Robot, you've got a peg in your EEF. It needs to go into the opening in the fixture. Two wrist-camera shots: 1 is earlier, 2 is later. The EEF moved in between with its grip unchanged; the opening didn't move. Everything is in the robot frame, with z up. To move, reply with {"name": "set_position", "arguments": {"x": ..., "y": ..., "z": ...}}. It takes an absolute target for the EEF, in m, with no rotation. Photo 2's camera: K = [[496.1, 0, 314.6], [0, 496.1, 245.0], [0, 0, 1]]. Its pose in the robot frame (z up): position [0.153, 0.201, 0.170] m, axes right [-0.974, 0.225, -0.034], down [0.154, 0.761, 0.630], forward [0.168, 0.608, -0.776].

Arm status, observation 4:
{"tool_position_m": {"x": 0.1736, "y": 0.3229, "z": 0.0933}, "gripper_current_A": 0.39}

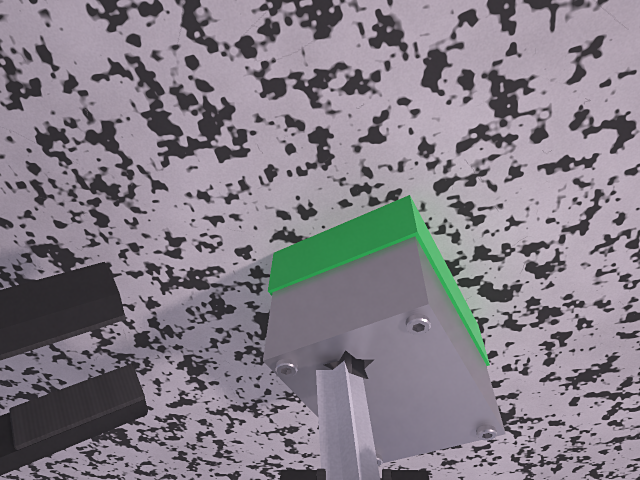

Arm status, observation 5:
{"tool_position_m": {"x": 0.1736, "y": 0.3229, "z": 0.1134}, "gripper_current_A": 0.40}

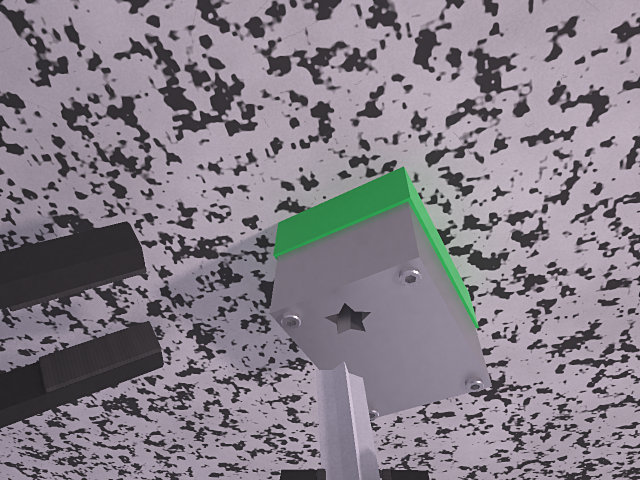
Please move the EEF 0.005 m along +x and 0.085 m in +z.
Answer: {"name": "set_position", "arguments": {"x": 0.1786, "y": 0.3229, "z": 0.1984}}

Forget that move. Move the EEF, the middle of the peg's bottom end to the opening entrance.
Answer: {"name": "set_position", "arguments": {"x": 0.1694, "y": 0.3219, "z": 0.0905}}
